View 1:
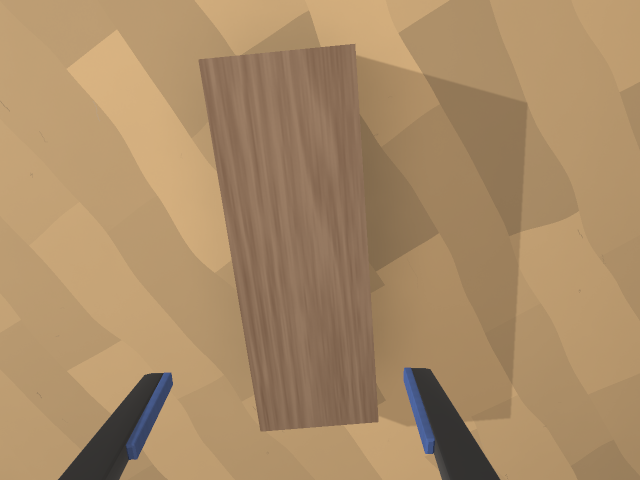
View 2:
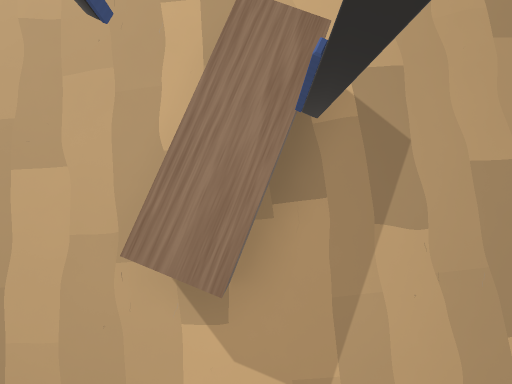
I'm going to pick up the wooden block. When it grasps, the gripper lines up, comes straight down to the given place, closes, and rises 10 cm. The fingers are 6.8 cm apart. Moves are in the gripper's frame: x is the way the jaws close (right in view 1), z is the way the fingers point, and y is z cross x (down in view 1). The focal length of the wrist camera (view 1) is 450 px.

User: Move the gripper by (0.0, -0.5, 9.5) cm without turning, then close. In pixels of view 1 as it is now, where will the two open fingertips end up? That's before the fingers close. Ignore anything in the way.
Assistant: (230, 250) and (368, 248)

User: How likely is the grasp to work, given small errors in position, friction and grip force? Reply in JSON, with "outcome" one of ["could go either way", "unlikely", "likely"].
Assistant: {"outcome": "likely"}

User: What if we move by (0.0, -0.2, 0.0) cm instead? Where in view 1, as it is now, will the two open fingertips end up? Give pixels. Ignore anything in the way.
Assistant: (170, 372) and (402, 368)

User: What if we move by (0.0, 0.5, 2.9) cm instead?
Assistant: (198, 339) and (388, 336)
